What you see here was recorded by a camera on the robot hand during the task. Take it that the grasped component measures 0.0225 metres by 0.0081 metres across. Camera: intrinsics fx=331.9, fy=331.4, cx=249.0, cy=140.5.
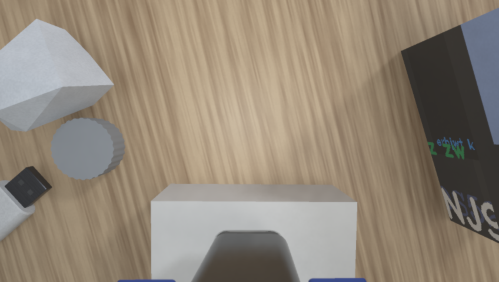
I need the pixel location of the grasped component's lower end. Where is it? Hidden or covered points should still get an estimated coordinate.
[250, 246]
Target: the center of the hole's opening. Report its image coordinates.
[248, 244]
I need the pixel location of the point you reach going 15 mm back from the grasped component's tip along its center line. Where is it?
[248, 262]
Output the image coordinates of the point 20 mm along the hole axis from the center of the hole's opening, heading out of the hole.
[250, 270]
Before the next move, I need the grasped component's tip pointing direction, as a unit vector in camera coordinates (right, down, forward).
[0.03, 0.05, 1.00]
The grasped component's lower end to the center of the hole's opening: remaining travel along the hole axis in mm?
13.0 mm
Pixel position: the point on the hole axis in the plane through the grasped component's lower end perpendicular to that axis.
[249, 260]
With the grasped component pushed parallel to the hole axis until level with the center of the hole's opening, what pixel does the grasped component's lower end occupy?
[249, 232]
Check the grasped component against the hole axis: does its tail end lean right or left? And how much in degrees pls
3 degrees left
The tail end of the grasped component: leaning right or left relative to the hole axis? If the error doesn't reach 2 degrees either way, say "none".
left
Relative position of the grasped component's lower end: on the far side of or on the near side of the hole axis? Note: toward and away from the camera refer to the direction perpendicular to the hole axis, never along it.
near side
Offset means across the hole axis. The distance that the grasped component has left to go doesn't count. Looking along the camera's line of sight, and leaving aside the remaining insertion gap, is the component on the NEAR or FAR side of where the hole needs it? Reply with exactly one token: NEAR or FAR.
NEAR
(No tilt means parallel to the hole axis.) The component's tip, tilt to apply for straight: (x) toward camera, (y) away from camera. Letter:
x
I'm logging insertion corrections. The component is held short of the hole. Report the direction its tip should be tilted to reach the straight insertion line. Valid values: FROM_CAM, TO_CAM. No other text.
TO_CAM
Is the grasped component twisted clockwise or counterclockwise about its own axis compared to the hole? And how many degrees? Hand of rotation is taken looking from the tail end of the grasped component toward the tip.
1 degree counterclockwise
